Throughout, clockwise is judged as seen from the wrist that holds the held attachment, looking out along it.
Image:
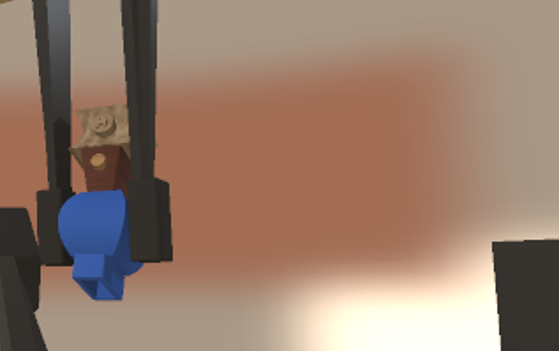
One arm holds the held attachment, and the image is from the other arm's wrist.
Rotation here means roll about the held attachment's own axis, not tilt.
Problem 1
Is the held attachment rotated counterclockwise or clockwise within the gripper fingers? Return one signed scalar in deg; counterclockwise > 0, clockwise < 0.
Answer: +4
